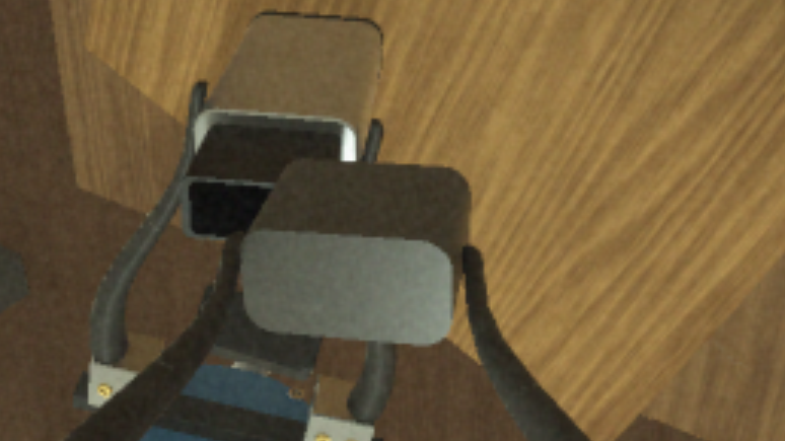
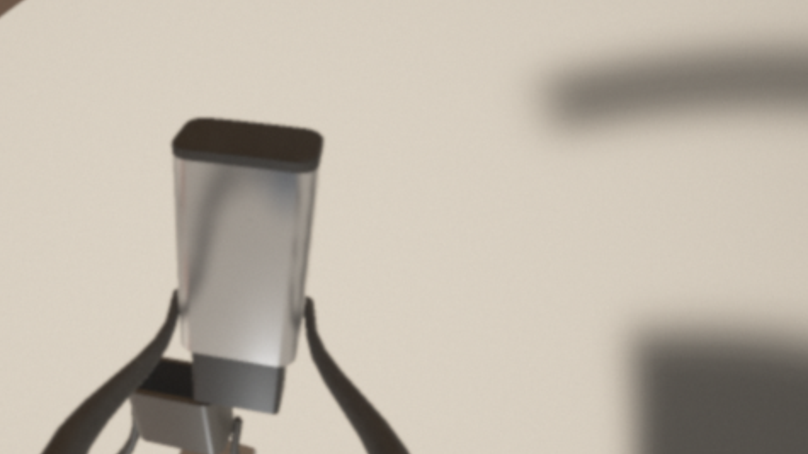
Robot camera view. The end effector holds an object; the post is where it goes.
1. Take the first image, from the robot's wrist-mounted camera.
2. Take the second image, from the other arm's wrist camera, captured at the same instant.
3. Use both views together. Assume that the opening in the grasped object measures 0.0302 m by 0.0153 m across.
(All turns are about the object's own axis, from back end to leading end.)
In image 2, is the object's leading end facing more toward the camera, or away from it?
Toward

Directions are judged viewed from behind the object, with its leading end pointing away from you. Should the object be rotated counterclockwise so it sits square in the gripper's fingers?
No

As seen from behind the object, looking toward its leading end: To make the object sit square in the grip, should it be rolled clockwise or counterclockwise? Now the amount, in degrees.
Clockwise, 5 degrees
